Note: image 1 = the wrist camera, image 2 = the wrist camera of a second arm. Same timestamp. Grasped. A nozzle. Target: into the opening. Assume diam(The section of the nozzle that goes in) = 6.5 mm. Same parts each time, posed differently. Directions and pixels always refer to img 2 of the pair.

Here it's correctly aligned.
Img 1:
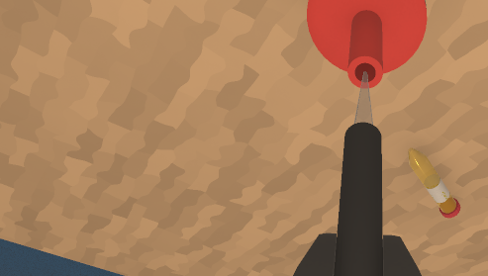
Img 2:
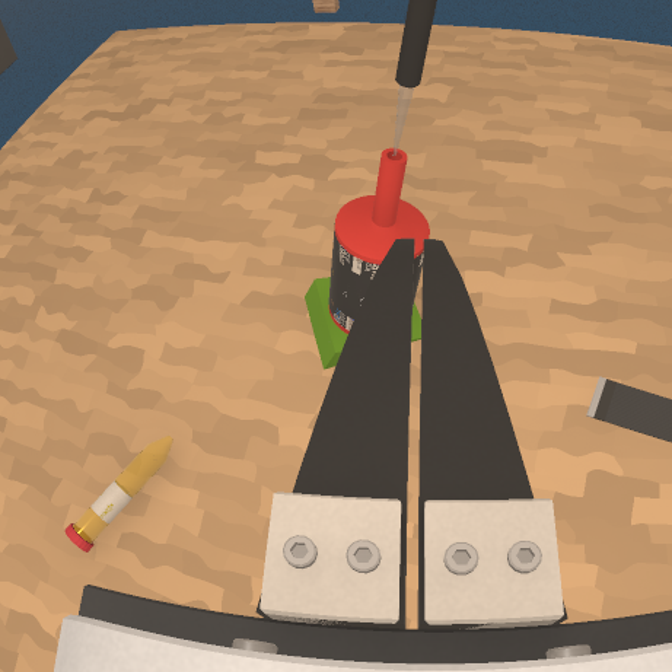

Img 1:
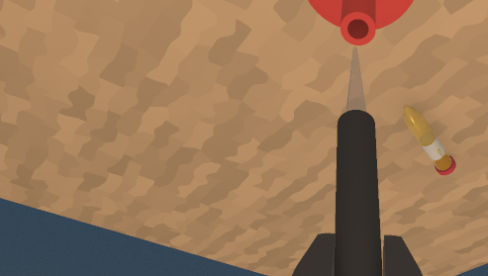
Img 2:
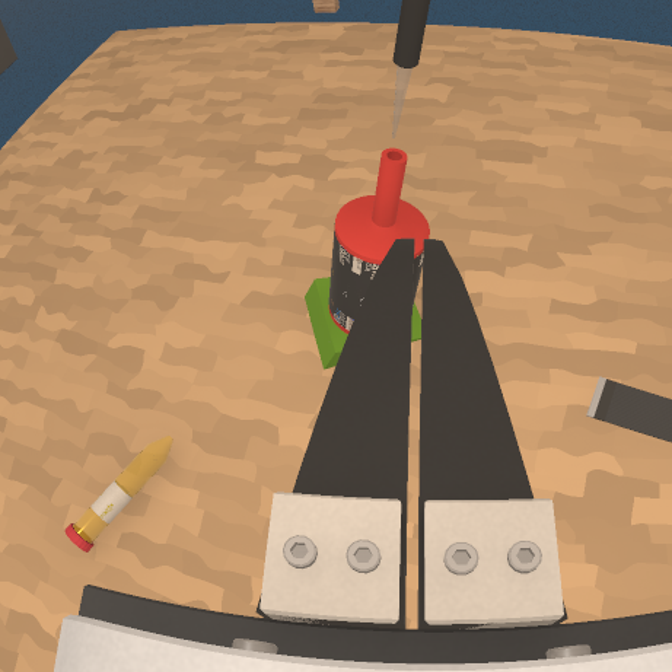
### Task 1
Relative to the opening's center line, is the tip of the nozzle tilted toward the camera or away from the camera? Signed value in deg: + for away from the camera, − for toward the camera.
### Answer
2

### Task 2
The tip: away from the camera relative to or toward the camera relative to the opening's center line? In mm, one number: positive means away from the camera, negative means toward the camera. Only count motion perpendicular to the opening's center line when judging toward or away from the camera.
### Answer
-0.1

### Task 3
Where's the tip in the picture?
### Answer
(393, 137)

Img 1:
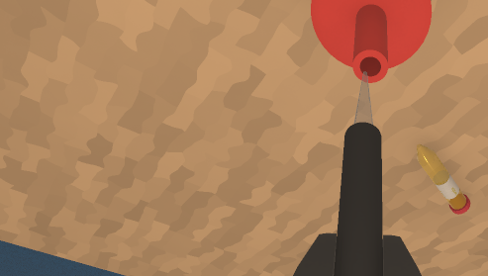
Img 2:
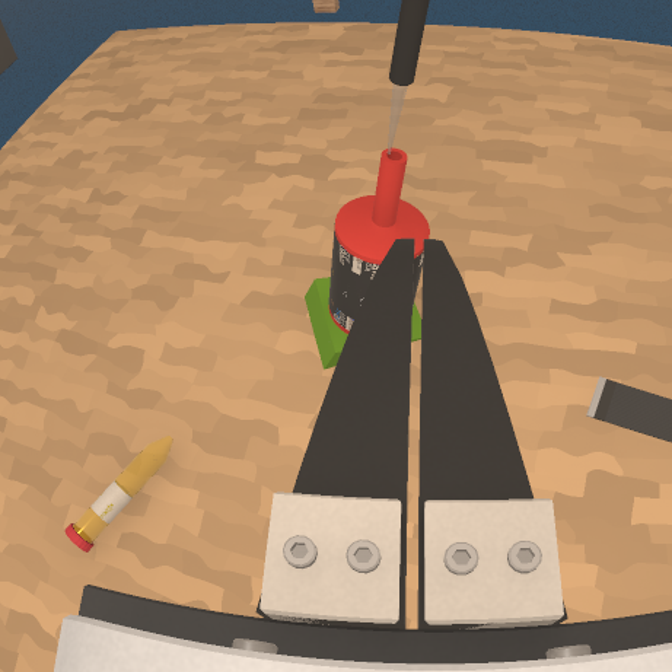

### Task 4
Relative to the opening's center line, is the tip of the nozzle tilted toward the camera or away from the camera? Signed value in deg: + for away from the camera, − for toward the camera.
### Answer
0

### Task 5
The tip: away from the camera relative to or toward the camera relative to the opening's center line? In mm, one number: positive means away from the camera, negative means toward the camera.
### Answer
0.5

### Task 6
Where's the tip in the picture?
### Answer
(388, 153)

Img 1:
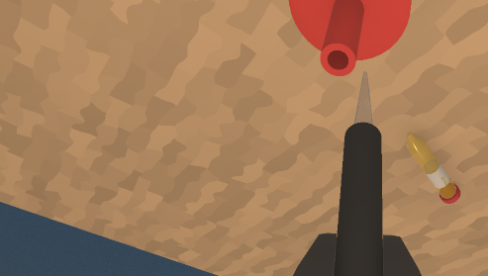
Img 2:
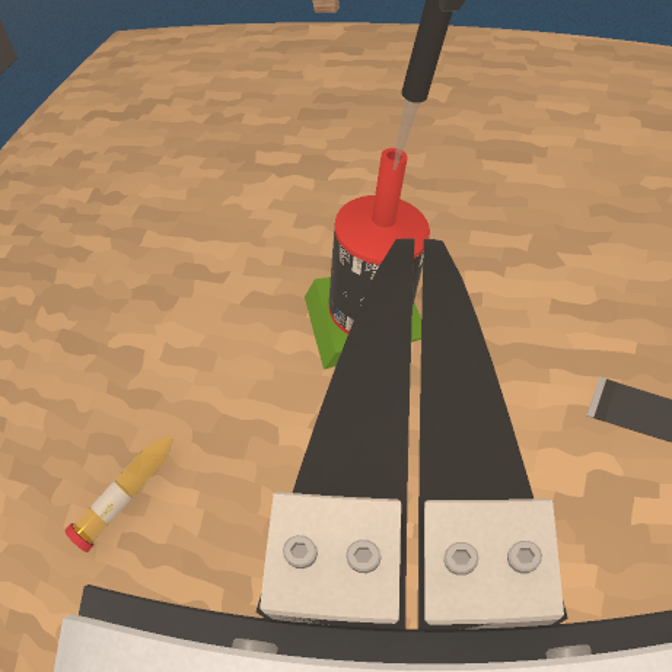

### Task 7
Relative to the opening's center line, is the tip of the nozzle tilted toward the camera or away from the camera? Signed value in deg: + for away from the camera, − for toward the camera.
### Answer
1

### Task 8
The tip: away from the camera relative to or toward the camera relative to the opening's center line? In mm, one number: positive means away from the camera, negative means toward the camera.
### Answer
-10.0

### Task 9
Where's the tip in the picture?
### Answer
(394, 168)

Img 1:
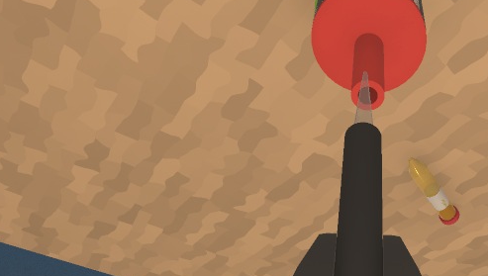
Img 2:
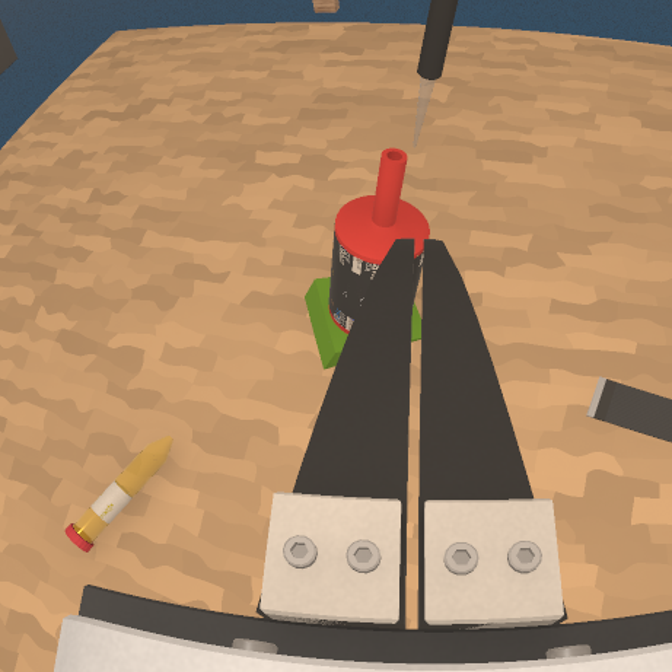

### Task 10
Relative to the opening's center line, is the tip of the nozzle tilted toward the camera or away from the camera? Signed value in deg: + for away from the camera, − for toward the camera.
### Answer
0

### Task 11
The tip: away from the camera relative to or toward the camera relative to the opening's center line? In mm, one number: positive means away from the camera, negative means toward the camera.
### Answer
5.9

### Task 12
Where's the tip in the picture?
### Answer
(414, 147)

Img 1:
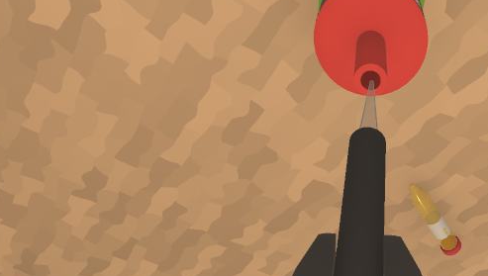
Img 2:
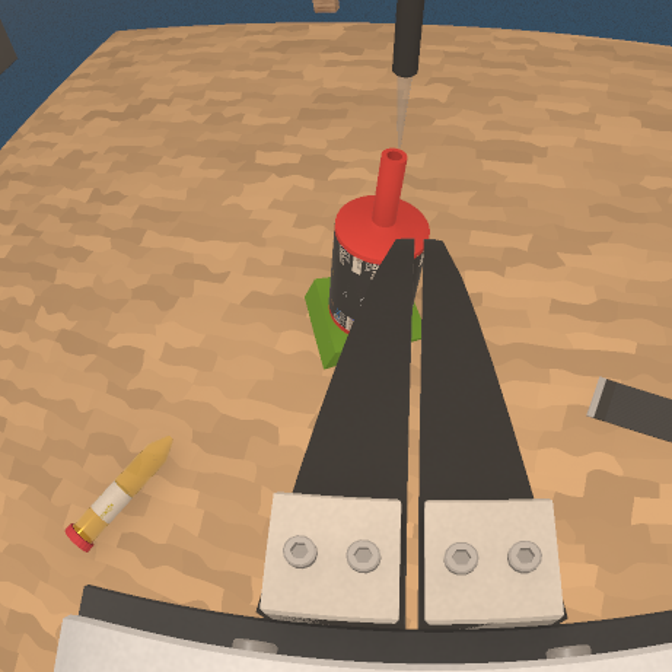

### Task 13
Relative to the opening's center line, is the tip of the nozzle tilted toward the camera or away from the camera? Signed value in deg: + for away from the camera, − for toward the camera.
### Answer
1

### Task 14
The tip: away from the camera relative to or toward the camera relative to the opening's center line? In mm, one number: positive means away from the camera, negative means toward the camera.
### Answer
0.3

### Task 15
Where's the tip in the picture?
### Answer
(399, 147)
